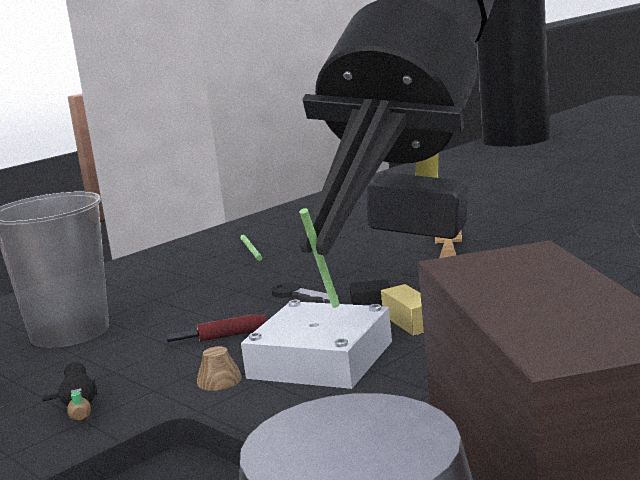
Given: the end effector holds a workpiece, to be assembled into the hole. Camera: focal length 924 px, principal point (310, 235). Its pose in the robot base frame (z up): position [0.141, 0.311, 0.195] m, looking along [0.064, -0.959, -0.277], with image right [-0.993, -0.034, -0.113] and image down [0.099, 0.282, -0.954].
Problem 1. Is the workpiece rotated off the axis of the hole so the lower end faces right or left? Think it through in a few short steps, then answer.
Lower end at (335, 305)
50 mm back along its center line: (309, 227)
If it were straight, that would be at (325, 211)
The difference has a component of 17.6 px left
At about 2.05 px/mm, that's 17.6 / 2.05 = 8.6 mm
Its back end leans asin(8.6 / 50) = 10° that way, so its lower end points right
Answer: Right
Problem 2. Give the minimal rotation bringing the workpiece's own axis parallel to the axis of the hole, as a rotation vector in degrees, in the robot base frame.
[19, -9, 0]
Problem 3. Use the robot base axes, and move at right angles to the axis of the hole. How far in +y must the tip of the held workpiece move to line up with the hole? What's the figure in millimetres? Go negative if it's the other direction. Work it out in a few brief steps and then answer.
Move right ≈ -12.1 mm, along [-1.00, -0.06, 0.00]
Move away from the camera ≈ -3.9 mm, along [0.06, -1.00, 0.00]
y: -12.1 × -0.06 + -3.9 × -1.0 = 4.6 mm
Answer: 4.6
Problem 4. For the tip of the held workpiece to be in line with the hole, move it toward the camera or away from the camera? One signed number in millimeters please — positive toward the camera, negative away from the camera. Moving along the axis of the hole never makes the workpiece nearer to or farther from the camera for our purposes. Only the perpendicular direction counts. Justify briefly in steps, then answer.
Lower end at (335, 305), hole at (314, 325)
Gap along the axis ≈ 8.0 mm
Pushed straight in, it lands at (337, 319)
Its miss has a component of 2.8 px away from the camera
Scale that way ≈ 0.72 px/mm
Offset = 2.8 / 0.72 = 3.9 mm
Answer: 3.9
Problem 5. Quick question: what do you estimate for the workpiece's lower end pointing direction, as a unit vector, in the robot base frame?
[-0.15, -0.32, -0.93]
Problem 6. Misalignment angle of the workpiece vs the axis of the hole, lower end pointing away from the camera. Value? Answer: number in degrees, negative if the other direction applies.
18
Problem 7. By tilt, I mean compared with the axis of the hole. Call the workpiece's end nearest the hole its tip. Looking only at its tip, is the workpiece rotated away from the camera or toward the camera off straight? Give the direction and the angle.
Away from the camera, 18°
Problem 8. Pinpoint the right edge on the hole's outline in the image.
(319, 324)
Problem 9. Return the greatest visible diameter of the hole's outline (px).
10 px
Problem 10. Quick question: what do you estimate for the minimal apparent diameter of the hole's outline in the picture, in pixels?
4 px
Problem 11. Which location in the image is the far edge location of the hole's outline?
(314, 323)
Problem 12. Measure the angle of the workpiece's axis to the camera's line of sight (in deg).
52°
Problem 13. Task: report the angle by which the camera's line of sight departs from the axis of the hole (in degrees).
68°
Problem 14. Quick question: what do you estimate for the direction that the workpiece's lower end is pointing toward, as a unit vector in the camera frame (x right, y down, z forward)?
[0.27, 0.79, 0.56]
